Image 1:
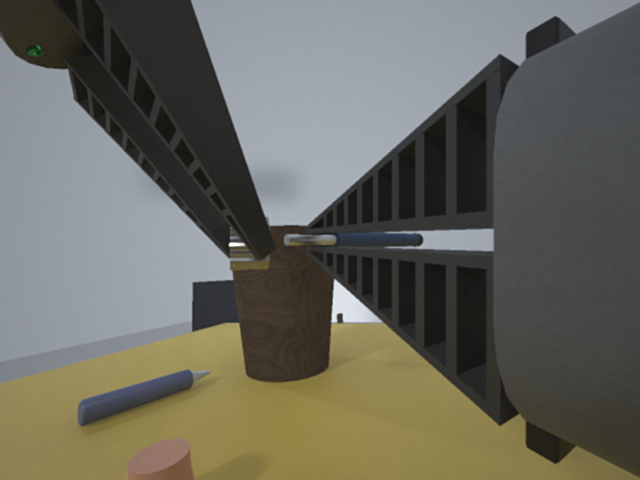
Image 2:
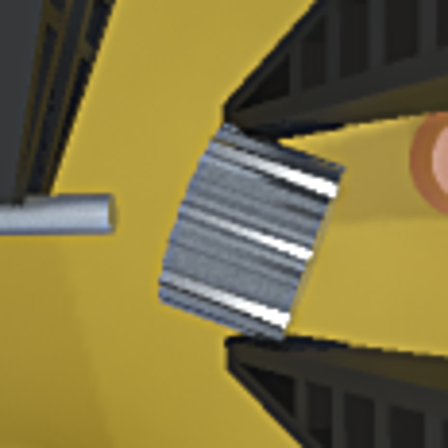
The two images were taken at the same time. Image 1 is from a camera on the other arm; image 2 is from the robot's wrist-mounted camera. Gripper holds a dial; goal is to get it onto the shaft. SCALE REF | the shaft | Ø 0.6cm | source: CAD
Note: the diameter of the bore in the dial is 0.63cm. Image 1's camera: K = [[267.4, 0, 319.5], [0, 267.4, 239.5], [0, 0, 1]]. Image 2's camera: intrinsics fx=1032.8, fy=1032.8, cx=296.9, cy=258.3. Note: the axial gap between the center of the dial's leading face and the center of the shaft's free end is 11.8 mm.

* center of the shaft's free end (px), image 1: (286, 239)
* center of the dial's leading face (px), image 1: (267, 242)
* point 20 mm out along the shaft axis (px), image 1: (252, 239)
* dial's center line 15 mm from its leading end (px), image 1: (237, 242)
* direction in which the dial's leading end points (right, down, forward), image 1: [0.95, 0.00, 0.30]
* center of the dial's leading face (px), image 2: (195, 213)
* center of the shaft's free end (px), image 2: (112, 213)
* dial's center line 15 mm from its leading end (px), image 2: (290, 248)
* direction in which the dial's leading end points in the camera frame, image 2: [-0.94, -0.34, 0.06]
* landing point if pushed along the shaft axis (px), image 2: (115, 215)
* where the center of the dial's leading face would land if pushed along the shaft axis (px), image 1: (286, 242)

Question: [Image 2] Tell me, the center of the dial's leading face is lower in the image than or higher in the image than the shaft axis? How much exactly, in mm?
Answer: lower, 0.2 mm

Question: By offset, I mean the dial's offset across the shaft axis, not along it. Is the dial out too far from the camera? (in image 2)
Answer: Yes

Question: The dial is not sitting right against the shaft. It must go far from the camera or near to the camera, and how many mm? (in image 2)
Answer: Near to the camera, by 1.5 mm.

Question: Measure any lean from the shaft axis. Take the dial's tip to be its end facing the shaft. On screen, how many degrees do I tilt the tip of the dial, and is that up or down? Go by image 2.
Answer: 21°, down

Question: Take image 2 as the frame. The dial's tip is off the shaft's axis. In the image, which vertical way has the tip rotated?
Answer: Up
